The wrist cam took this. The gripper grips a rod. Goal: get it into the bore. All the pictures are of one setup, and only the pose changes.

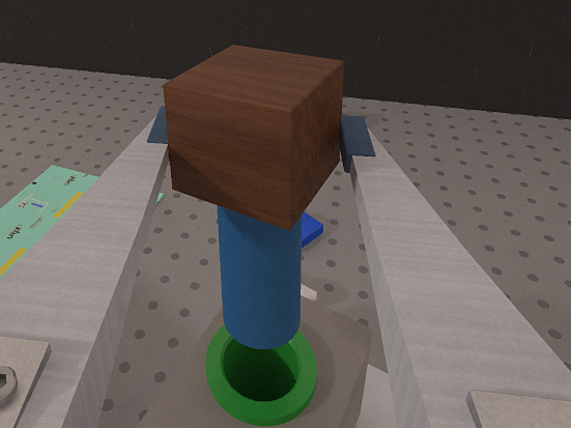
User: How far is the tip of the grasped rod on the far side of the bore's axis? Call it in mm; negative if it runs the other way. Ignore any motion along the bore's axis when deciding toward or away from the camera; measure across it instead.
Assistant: 2.4
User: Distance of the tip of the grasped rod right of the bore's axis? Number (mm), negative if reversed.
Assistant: -0.1
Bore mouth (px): [260, 361]
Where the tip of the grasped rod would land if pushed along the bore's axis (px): [260, 354]

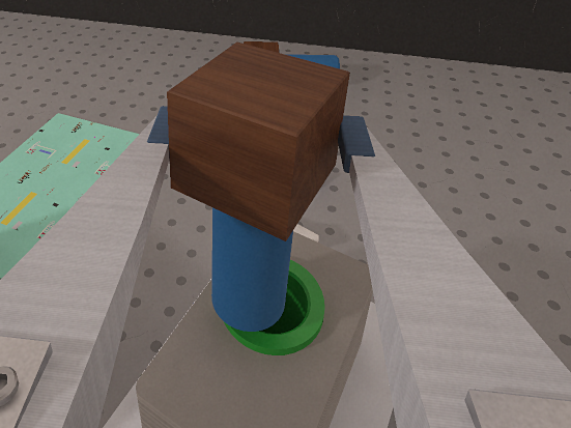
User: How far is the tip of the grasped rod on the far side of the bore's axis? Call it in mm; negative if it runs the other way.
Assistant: -5.8
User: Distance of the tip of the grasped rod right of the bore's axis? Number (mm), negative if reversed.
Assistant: -8.7
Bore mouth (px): [271, 297]
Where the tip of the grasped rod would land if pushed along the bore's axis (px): [247, 308]

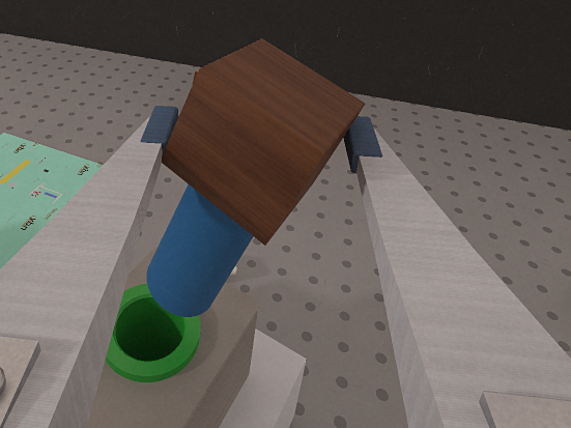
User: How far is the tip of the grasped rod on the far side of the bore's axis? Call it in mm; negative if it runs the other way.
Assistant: -1.9
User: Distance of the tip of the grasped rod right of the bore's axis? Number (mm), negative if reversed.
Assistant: 10.9
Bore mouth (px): [150, 325]
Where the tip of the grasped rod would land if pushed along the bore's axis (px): [178, 329]
